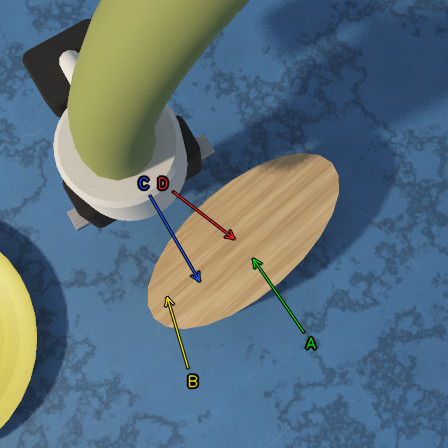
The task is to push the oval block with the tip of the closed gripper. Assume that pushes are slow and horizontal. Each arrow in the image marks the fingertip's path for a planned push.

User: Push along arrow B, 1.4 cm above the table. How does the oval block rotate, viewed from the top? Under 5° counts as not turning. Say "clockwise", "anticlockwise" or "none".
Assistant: clockwise

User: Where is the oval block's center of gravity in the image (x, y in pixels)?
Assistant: [243, 242]
